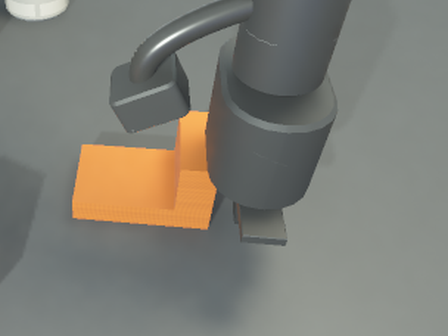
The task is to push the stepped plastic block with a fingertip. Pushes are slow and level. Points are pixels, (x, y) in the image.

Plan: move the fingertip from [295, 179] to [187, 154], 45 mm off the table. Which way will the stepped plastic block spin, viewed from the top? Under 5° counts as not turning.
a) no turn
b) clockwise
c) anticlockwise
a
